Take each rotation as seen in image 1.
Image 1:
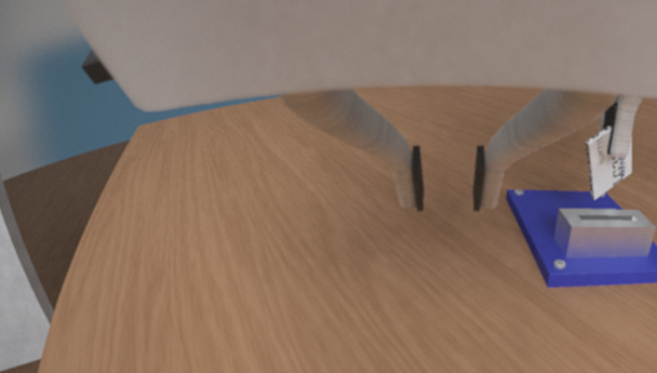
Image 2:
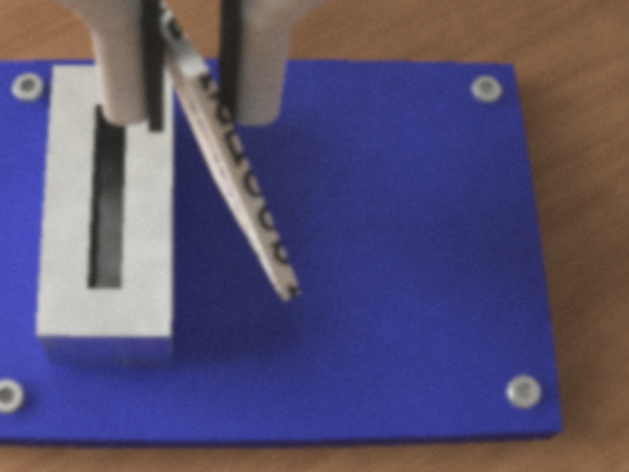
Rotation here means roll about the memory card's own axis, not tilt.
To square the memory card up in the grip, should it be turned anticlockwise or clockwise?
clockwise
